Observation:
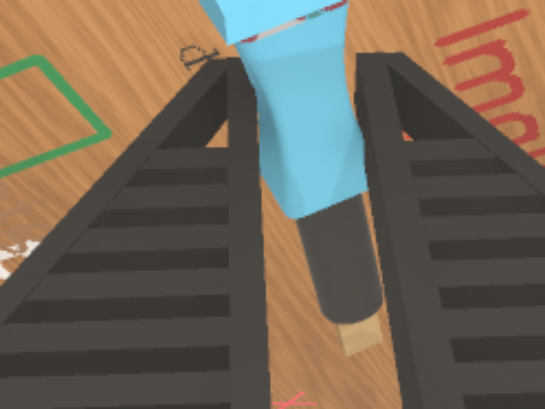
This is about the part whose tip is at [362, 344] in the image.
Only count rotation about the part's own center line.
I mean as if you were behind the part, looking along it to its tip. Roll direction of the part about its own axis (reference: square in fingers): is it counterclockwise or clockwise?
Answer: Counterclockwise

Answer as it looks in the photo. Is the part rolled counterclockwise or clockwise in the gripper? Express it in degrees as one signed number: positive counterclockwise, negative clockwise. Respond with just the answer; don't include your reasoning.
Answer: 18

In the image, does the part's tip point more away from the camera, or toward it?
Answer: Away

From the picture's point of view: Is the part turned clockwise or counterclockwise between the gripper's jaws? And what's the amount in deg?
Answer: Counterclockwise, 18 deg
